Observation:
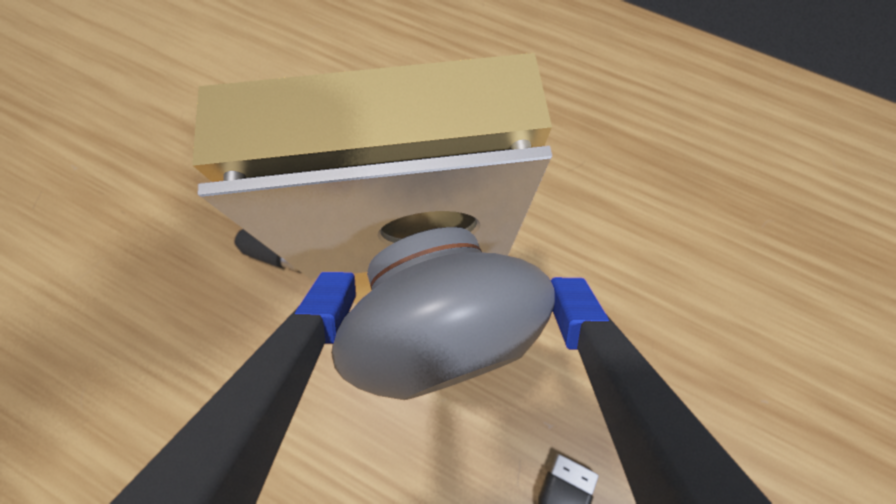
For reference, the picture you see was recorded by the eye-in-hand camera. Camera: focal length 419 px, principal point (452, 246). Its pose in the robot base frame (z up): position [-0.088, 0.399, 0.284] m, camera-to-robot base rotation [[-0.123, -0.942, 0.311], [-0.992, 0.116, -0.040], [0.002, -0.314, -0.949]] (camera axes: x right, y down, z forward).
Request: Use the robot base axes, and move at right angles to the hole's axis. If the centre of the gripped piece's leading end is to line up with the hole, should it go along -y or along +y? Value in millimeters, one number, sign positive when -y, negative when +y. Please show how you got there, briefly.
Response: Move right ≈ 3.1 mm, along [0.00, -1.00, -0.02]
Move farther from the camera ≈ 19.8 mm, along [0.00, 0.02, -1.00]
y: 3.1 × -1.0 + 19.8 × 0.02 = -2.7 mm
=> 2.7

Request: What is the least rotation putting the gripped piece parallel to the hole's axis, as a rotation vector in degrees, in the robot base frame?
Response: [0, -3, -12]

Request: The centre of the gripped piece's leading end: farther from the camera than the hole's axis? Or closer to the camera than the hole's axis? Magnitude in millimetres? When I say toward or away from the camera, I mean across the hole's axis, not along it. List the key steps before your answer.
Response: Leading end at (421, 254), hole at (429, 232)
Gap along the axis ≈ 13.6 mm
Pushed straight in, it lands at (416, 208)
Its miss has a component of 24.2 px closer to the camera
Scale that way ≈ 1.22 px/mm
Offset = 24.2 / 1.22 = 19.8 mm
=> 19.8 mm closer

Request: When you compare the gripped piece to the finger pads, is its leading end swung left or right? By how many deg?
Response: 20° left

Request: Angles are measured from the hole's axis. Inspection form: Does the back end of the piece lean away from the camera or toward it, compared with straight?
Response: The back end leans 3° toward the camera.

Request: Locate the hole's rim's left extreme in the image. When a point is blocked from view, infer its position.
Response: (381, 237)

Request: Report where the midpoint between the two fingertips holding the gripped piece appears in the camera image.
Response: (452, 287)

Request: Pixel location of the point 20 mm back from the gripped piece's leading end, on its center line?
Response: (445, 323)

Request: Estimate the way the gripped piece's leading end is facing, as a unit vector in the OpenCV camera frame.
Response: [-0.33, -0.88, 0.34]

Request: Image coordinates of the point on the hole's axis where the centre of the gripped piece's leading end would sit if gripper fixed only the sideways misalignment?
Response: (434, 271)
